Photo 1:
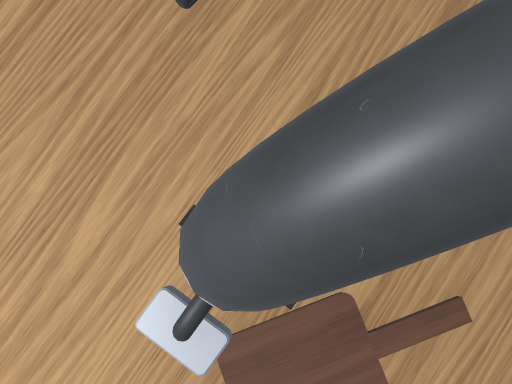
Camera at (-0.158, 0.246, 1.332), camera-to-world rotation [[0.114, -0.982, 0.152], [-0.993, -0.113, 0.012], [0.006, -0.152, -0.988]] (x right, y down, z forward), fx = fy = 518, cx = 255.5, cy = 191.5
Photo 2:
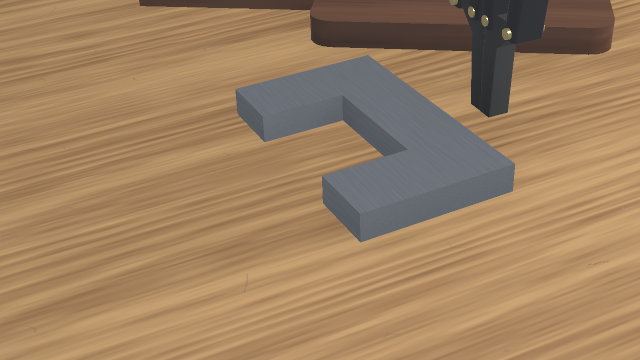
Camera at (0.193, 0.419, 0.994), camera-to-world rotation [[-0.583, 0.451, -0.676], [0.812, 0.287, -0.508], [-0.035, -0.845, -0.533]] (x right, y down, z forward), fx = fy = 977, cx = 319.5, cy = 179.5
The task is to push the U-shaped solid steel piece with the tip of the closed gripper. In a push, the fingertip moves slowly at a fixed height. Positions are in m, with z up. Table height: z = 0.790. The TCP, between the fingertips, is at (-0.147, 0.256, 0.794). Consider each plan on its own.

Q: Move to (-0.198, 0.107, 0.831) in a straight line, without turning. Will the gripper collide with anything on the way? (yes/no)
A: no

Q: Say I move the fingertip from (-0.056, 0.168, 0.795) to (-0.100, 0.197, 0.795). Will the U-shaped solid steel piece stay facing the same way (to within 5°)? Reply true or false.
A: false

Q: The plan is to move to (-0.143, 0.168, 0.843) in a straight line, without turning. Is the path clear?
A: Yes.

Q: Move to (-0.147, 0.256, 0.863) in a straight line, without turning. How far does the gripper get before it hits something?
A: All the way

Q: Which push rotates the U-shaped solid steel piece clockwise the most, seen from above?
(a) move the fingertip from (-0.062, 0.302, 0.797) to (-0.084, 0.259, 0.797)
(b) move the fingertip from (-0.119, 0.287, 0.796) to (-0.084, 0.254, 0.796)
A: (b)
